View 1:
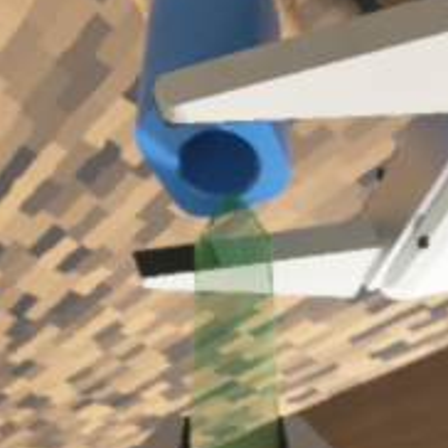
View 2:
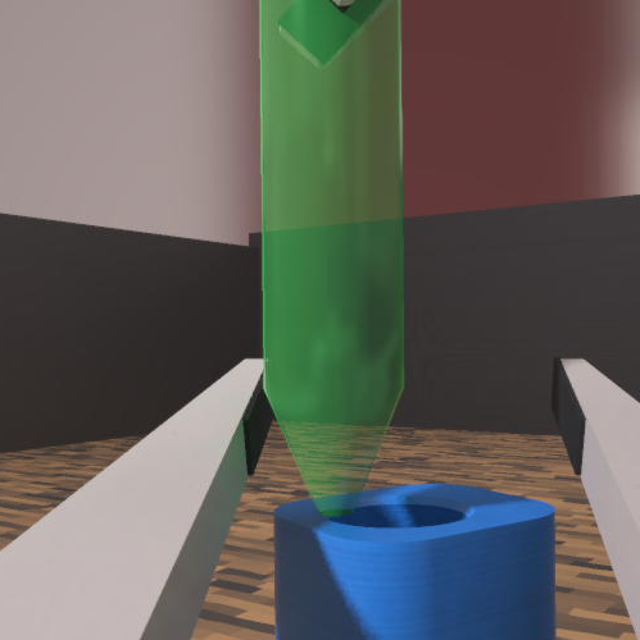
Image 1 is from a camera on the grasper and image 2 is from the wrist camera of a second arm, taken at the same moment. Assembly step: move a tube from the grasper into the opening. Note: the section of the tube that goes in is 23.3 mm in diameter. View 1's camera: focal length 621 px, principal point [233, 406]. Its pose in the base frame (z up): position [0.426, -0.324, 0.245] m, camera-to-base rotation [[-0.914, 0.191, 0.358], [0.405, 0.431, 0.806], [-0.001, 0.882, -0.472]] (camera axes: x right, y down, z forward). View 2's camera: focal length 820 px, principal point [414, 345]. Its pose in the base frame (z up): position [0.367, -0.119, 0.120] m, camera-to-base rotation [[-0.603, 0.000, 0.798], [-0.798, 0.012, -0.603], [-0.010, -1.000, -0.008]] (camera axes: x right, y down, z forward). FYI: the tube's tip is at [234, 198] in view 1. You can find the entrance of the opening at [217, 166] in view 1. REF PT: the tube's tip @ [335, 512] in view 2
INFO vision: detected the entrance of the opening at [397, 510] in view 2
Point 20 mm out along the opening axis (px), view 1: [217, 214]
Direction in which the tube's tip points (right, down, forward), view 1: [0.00, -0.88, 0.47]
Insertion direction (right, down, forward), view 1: [0.00, -0.88, 0.47]
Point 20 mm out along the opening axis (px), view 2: [396, 397]
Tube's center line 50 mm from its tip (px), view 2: [332, 213]
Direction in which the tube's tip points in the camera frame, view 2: [0.01, 1.00, 0.01]
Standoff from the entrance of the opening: 1.3 mm
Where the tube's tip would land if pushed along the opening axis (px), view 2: [336, 520]
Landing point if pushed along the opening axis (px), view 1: [234, 195]

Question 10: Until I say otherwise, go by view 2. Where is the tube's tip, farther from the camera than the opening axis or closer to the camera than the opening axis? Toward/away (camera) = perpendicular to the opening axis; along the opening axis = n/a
Closer

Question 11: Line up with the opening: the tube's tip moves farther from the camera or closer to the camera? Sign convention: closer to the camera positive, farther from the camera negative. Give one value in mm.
-6.9

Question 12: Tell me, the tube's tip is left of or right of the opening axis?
Left

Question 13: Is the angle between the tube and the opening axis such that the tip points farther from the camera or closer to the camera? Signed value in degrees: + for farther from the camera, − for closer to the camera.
0.0
